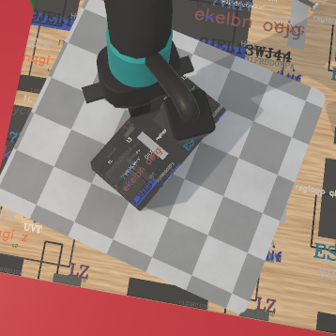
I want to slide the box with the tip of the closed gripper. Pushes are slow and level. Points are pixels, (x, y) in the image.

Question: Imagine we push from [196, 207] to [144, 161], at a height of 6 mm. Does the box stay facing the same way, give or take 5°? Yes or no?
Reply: No
